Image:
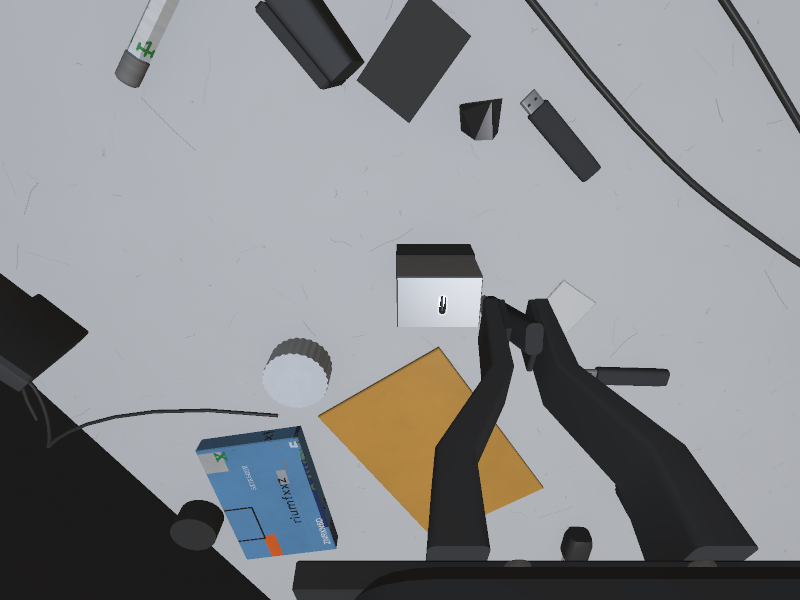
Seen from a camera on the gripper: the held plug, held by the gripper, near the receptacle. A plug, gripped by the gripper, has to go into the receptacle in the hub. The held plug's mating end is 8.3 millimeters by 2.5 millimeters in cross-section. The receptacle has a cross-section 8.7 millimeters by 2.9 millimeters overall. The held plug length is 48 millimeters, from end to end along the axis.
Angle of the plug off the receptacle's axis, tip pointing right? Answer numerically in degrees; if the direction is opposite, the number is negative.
-12
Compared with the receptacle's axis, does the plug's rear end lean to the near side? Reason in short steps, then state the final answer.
Tip at [483, 305]
30 mm back along its center line: [512, 324]
If it were straight, that would be at [498, 342]
The difference has a component of 12.7 px to the near side
At about 2.51 px/mm, that's 12.7 / 2.51 = 5.1 mm
Its rear end leans asin(5.1 / 30) = 10° that way, so its tip points to the far side
Final answer: yes
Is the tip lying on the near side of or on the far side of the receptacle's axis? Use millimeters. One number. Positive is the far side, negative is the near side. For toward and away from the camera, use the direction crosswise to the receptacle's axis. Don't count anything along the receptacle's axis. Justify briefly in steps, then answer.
Tip at [483, 305], receptacle at [442, 305]
Gap along the axis ≈ 11.5 mm
Pushed straight in, it lands at [479, 293]
Its miss has a component of 1.3 px to the near side
Scale that way ≈ 2.09 px/mm
Offset = 1.3 / 2.09 = 0.6 mm
Final answer: -0.6
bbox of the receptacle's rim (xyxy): [438, 296, 446, 314]
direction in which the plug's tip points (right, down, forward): [-0.15, -0.21, 0.97]
